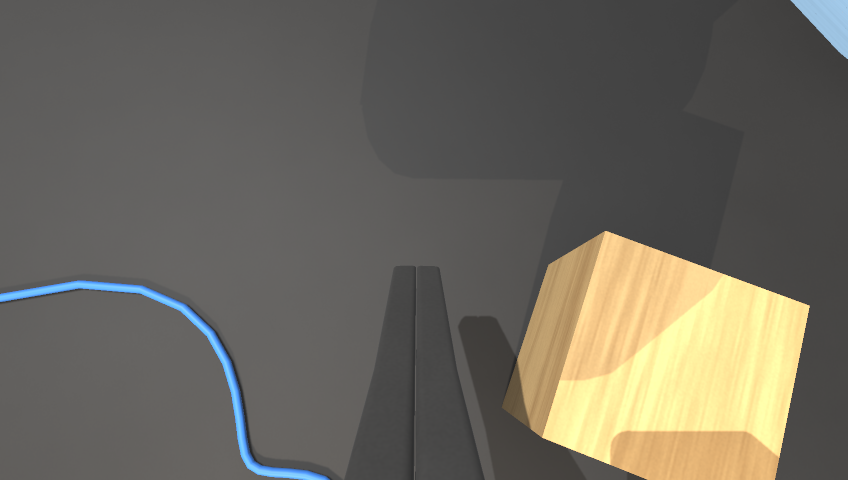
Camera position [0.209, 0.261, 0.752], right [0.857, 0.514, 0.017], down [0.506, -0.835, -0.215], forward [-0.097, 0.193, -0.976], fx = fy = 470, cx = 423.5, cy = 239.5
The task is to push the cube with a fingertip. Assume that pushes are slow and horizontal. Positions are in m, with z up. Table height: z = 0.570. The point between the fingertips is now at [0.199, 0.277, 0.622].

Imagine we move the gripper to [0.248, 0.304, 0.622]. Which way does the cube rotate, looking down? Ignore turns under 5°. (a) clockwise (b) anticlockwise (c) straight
a

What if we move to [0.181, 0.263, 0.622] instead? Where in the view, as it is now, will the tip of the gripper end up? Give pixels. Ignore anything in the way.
[332, 284]

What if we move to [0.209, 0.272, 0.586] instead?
[432, 314]
